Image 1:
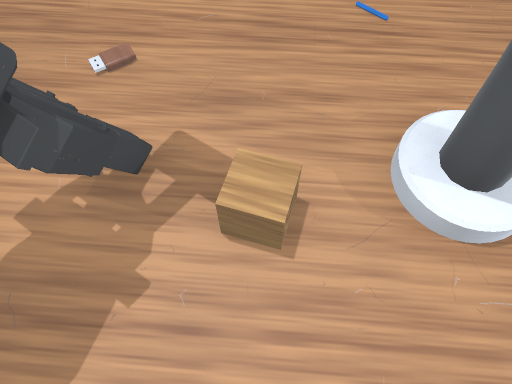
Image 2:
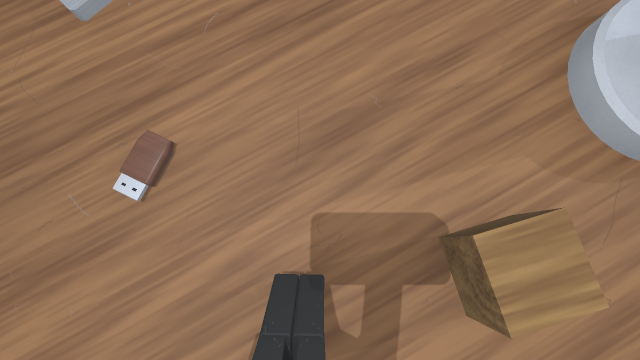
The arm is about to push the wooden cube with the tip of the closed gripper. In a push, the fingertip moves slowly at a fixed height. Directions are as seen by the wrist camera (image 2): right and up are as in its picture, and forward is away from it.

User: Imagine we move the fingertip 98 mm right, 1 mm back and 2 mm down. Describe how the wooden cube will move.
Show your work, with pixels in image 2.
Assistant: The push goes from [299, 294] to [517, 300].
In image 2, it goes mostly right.
The center of mass is at [511, 267]. Projected to the push's height, it's at [500, 265].
The push's line passes below the center of mass.
Pushing right, below the center of mass, turns it counterclockwise.
Answer: It slides, and turns counterclockwise by about 45° (seen from above).

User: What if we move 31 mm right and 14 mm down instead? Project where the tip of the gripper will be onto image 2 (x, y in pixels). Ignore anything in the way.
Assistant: [369, 325]

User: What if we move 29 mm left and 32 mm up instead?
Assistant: [235, 222]
